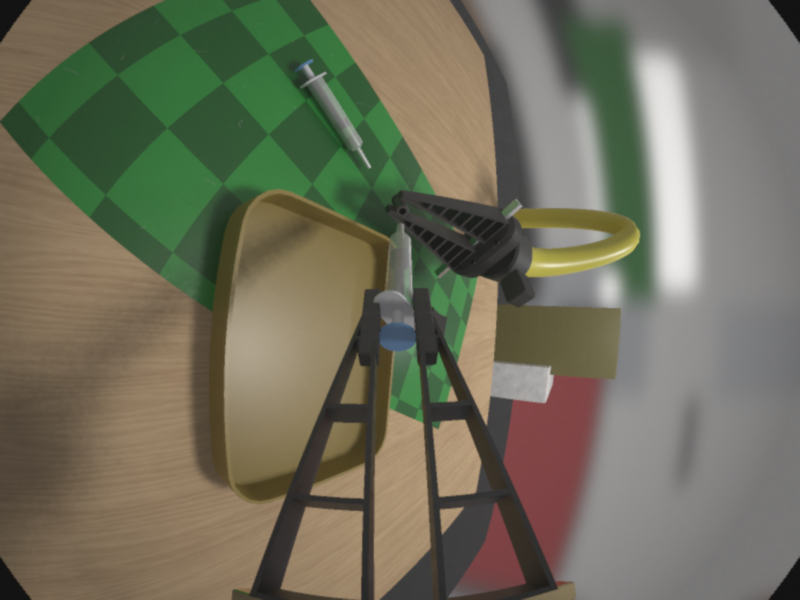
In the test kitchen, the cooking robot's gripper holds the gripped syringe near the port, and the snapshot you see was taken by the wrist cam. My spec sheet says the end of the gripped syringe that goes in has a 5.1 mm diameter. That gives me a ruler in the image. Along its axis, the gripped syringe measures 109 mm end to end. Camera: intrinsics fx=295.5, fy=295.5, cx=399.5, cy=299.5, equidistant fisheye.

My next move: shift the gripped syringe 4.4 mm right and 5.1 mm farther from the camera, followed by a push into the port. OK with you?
No. That move goes the wrong way. Tilt the gripped syringe's rear end 7 degrees right and 2 degrees farther from the camera, pivoting on its tip. Move the gripped syringe 4.4 mm right and 5.1 mm closer to the camera. Then guide it straight in.
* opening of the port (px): (402, 211)
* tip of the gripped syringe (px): (400, 225)
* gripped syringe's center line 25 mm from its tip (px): (400, 242)
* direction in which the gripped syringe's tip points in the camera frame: [0.01, -0.64, 0.77]
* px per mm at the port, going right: 1.4
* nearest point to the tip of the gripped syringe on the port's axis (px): (404, 217)
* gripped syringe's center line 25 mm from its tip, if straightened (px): (405, 242)
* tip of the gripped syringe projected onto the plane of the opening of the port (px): (398, 219)
